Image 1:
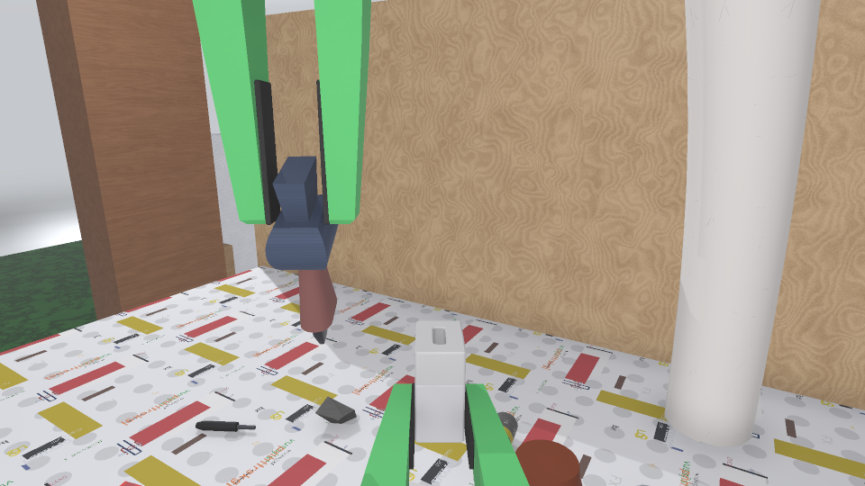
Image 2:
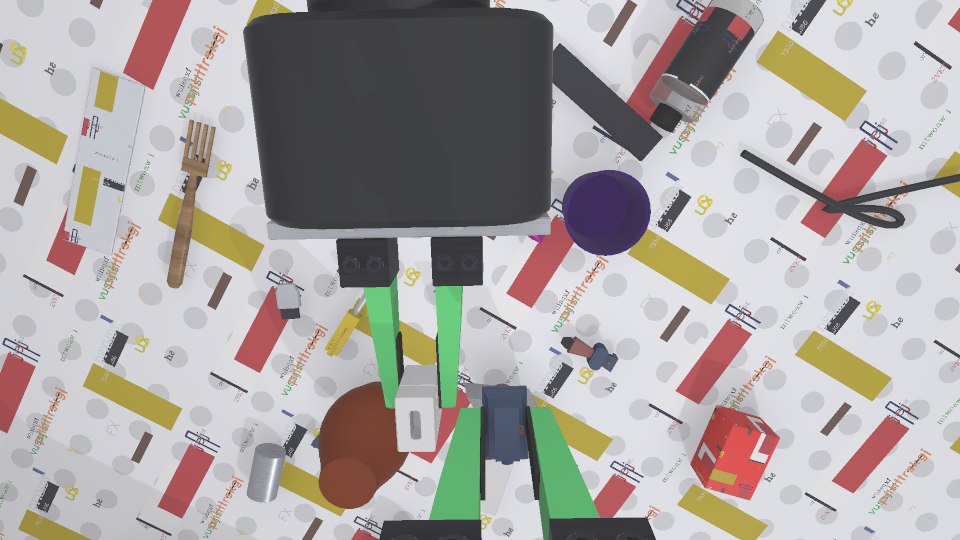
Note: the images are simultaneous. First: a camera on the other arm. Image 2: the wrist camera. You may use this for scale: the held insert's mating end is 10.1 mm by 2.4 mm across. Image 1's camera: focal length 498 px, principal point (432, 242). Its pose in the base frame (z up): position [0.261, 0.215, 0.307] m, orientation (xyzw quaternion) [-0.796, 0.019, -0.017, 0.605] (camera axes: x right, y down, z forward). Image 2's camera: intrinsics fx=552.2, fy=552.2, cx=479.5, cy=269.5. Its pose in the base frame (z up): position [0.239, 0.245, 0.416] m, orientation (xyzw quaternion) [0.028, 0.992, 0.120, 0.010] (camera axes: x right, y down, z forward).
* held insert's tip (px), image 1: (323, 336)
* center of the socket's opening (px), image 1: (439, 335)
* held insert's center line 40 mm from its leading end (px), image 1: (300, 197)
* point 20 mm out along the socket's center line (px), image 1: (440, 266)
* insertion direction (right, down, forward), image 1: [-0.01, 0.97, 0.25]
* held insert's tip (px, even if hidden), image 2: (501, 402)
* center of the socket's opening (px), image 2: (415, 425)
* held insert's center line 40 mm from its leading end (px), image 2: (506, 429)
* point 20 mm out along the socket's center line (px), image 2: (406, 460)
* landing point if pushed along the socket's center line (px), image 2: (501, 395)
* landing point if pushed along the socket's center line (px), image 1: (324, 353)

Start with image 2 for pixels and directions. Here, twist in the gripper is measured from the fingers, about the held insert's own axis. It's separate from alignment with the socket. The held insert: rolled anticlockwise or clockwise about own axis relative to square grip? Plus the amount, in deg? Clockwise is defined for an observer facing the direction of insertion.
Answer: 0 deg

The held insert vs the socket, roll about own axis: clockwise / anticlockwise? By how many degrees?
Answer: 0 deg

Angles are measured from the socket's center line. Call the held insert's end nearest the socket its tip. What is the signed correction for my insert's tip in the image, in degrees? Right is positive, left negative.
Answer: -2°

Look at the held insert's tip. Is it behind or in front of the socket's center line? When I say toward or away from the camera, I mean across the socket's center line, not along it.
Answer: in front

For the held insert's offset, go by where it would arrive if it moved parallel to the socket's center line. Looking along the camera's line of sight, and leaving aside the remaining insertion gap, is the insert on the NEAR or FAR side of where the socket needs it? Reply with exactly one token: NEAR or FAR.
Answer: NEAR

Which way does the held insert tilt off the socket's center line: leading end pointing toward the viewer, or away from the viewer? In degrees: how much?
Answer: away, 19 deg
